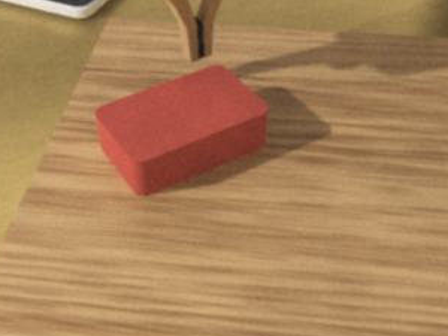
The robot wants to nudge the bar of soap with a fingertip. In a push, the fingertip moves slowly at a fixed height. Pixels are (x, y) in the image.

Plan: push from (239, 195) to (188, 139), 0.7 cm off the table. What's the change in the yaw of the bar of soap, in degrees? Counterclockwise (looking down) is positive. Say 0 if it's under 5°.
0
